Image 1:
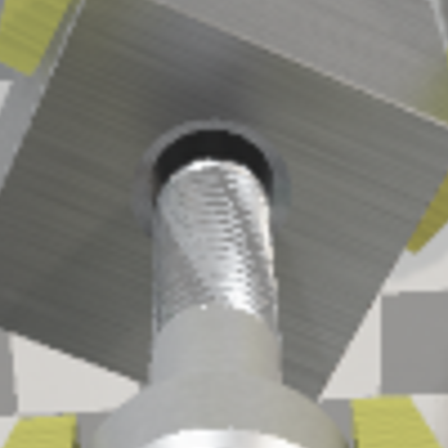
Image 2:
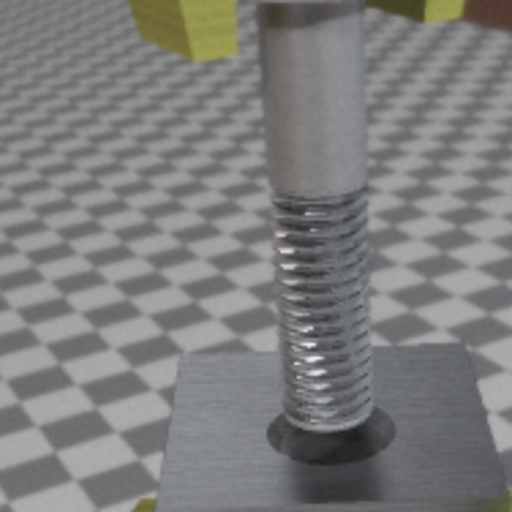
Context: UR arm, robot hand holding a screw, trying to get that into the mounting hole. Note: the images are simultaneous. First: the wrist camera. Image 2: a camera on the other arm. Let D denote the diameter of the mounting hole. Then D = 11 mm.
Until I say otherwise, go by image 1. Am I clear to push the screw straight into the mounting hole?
Yes. It's lined up and straight, so guide it straight in.
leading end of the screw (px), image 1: (213,209)
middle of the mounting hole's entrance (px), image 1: (211,194)
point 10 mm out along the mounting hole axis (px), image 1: (212,246)
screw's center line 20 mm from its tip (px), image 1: (215,323)
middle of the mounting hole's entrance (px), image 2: (331,430)
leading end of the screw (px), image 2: (327,410)
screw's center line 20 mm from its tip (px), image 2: (320,233)
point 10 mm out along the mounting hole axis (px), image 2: (327,347)
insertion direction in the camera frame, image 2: [0.03, 0.84, 0.54]
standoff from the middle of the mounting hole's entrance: 2 mm
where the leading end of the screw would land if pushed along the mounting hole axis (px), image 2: (328,429)
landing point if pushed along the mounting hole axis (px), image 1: (212,198)
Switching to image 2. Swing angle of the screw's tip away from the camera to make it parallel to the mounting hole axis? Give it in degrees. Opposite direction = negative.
0
